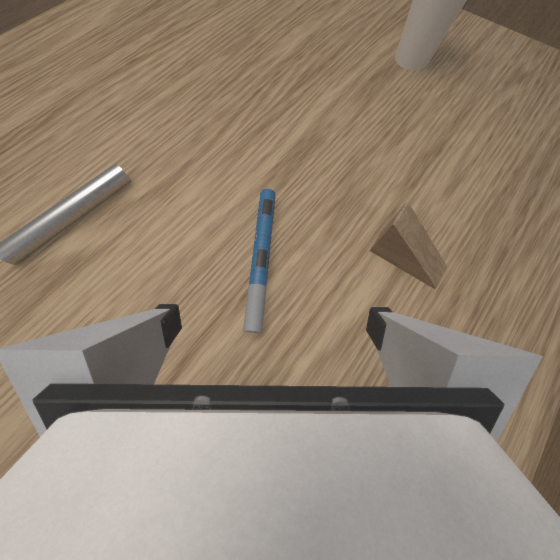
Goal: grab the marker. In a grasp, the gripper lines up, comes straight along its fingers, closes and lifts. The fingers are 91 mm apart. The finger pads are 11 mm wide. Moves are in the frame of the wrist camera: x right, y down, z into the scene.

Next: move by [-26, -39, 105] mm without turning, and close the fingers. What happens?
It's held firmly, and lifts cleanly.

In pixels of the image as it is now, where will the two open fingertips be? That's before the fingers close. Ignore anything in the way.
[200, 256] and [298, 258]

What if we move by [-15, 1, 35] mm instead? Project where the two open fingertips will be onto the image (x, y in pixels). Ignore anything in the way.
[179, 309] and [323, 311]

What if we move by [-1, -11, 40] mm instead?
[205, 291] and [343, 293]

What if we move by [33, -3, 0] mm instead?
[249, 310] and [435, 312]

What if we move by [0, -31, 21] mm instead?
[195, 257] and [354, 260]

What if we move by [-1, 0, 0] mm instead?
[179, 316] and [366, 319]

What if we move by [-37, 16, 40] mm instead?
[150, 332] and [289, 334]

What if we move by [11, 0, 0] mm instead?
[203, 316] and [389, 319]

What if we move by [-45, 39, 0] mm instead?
[87, 396] and [274, 398]
